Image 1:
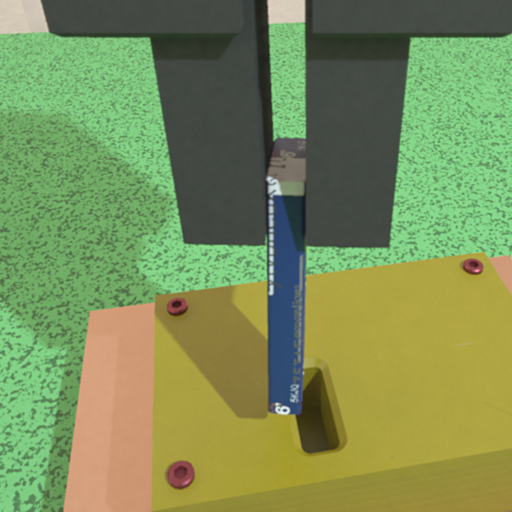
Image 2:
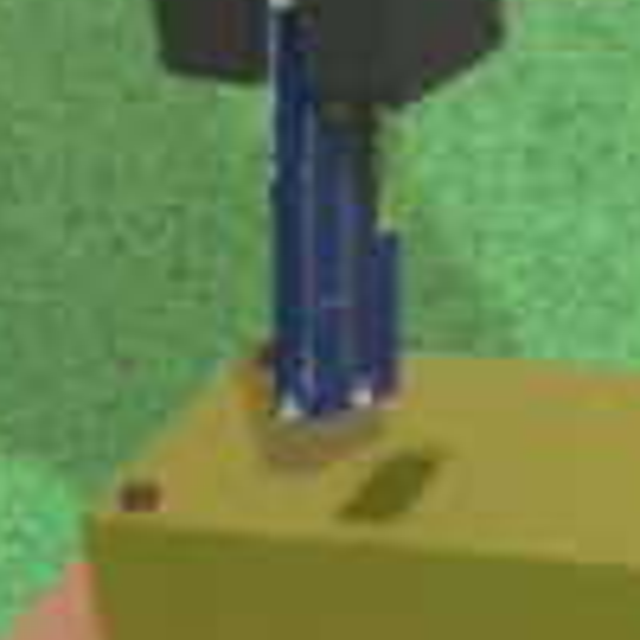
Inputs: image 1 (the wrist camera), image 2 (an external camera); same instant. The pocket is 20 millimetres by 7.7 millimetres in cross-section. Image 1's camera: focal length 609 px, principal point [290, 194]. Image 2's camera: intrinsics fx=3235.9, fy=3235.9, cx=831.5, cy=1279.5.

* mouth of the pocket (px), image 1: [312, 403]
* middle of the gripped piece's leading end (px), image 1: [287, 379]
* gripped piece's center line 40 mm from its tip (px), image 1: [289, 194]
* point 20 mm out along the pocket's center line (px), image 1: [312, 338]
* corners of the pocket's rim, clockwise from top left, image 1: [286, 366], [320, 361], [341, 444], [302, 450]
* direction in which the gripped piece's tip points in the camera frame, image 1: [-0.01, 0.90, 0.43]
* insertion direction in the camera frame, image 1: [0.02, 0.81, 0.59]
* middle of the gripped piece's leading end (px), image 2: [337, 402]
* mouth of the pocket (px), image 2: [387, 479]
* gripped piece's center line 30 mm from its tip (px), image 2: [336, 135]
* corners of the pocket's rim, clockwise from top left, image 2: [386, 442], [446, 447], [388, 518], [326, 513]
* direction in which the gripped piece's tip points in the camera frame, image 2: [-0.07, 0.87, 0.49]
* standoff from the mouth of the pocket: 9.3 mm
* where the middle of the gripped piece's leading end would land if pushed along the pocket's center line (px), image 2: [347, 476]
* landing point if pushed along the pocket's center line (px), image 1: [288, 407]
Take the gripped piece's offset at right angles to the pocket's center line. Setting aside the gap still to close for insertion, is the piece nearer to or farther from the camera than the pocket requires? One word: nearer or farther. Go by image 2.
farther
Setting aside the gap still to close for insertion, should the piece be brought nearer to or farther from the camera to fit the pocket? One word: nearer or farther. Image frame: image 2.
nearer
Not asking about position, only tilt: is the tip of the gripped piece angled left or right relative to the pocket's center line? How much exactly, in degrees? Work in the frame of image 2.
left, 7°
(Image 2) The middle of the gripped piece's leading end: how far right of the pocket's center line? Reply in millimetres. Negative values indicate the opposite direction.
-4.6
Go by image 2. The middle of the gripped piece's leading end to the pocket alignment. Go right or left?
right
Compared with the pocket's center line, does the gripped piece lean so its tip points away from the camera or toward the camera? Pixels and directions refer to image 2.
toward
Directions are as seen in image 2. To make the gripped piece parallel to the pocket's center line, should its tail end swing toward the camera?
yes
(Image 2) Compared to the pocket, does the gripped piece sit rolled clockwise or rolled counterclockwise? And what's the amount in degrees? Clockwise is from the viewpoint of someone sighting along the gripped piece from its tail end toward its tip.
clockwise, 12°
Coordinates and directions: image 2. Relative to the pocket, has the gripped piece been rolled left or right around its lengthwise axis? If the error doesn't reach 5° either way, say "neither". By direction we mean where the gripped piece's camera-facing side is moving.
left
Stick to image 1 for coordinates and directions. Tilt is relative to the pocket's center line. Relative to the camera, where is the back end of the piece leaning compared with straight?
Away from the camera
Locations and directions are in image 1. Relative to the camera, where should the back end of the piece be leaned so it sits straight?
Toward the camera
